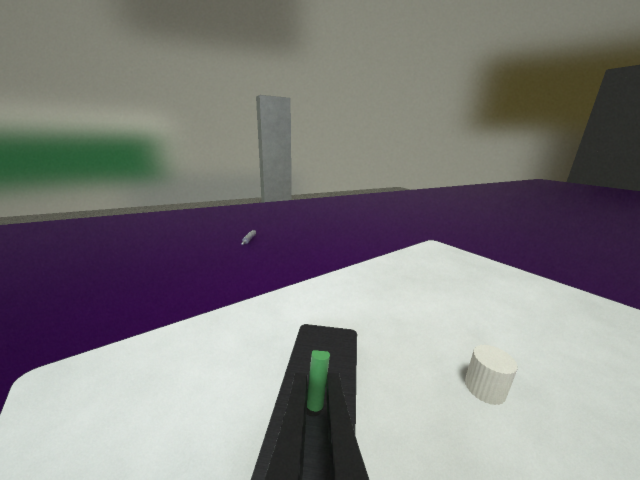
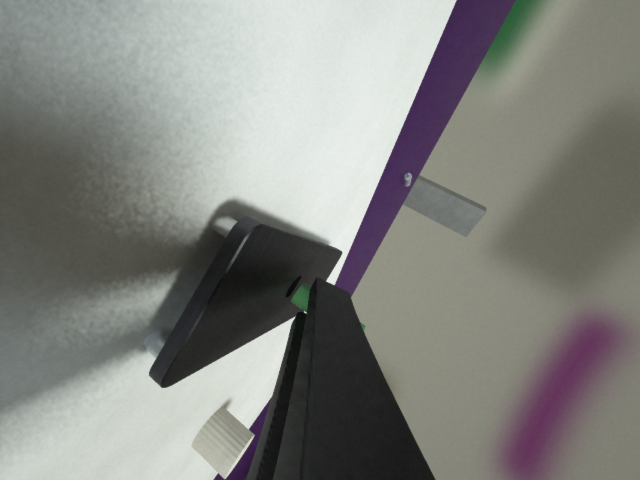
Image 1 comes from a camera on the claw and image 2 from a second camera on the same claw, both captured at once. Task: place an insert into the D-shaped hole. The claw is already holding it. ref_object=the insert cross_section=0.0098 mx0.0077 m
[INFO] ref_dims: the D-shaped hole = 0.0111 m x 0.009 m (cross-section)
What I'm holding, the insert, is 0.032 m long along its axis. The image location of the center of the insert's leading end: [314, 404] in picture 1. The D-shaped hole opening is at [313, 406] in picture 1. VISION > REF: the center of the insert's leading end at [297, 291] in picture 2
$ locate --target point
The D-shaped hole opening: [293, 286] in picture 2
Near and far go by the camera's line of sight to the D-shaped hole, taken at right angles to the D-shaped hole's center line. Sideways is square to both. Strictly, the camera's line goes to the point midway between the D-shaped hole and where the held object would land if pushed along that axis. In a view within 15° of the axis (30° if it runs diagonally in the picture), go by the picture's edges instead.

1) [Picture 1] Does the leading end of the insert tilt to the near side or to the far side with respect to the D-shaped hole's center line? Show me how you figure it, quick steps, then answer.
Leading end at [314, 404]
30 mm back along its center line: [320, 356]
If it were straight, that would be at [315, 362]
The difference has a component of 6.8 px to the far side
At about 1.47 px/mm, that's 6.8 / 1.47 = 4.6 mm
Its tail end leans asin(4.6 / 30) = 9° that way, so its leading end points to the near side
Answer: near side
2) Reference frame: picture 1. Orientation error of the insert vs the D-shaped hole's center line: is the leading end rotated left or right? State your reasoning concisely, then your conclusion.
Leading end at [314, 404]
30 mm back along its center line: [320, 356]
If it were straight, that would be at [315, 362]
The difference has a component of 4.5 px right
At about 1.89 px/mm, that's 4.5 / 1.89 = 2.4 mm
Its tail end leans asin(2.4 / 30) = 5° that way, so its leading end points left
Answer: left
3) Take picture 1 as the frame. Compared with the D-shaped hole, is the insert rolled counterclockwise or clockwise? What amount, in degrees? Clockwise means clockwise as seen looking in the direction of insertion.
9° counterclockwise
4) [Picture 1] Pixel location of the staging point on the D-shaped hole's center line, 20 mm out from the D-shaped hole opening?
[313, 380]
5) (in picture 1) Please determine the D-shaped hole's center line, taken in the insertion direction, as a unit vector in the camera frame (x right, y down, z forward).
[-0.03, 0.93, 0.36]
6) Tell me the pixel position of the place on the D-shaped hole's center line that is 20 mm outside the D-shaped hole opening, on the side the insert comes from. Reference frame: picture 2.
[332, 313]
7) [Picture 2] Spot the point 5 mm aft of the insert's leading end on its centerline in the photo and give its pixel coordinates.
[306, 298]
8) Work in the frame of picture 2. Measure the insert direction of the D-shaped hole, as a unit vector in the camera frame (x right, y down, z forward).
[-0.83, -0.50, 0.25]
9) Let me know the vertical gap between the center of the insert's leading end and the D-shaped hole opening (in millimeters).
2.5
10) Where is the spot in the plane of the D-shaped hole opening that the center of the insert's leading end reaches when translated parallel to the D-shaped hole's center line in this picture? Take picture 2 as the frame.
[292, 288]
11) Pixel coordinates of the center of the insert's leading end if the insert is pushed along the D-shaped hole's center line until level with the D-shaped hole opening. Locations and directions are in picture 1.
[314, 407]
